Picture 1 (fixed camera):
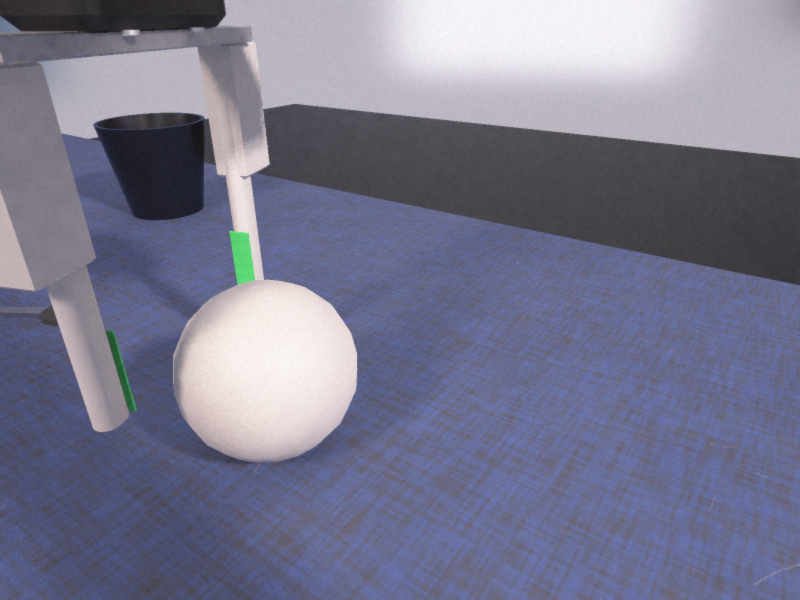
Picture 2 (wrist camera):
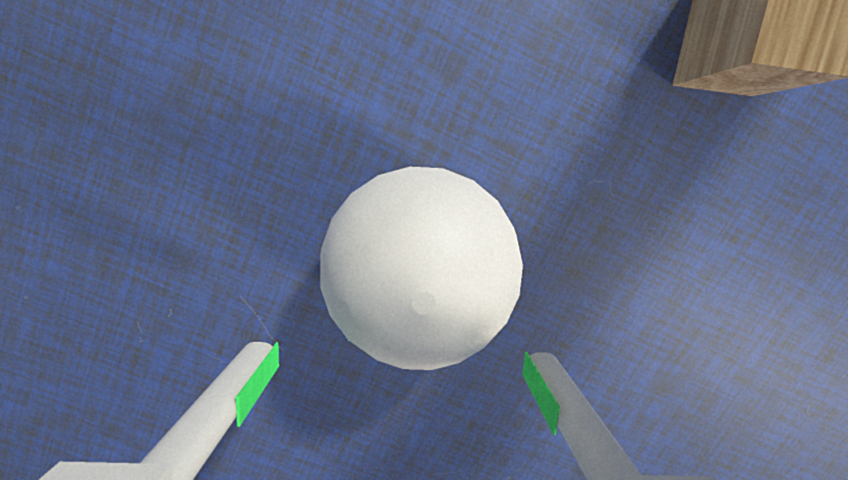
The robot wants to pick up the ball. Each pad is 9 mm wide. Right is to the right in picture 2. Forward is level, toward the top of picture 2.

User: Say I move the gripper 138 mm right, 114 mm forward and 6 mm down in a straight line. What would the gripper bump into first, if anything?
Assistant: The ball
